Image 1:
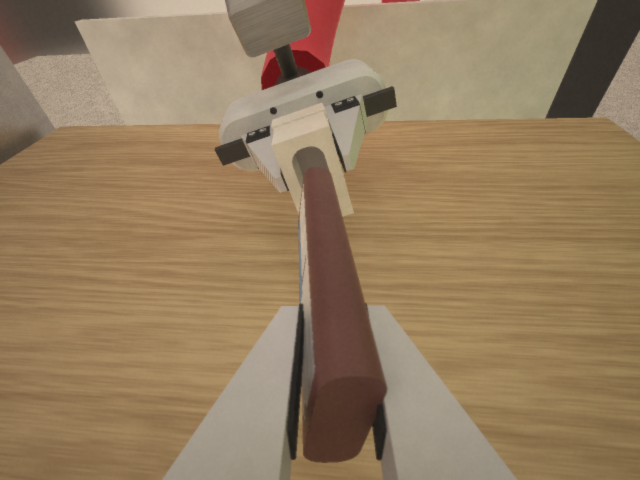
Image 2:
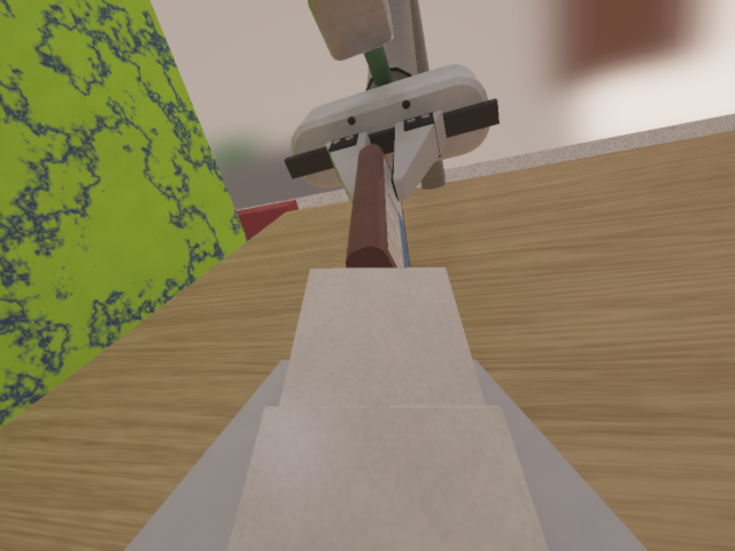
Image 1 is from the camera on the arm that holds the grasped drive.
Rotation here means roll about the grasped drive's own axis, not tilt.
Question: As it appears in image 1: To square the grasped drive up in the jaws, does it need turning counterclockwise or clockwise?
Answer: counterclockwise
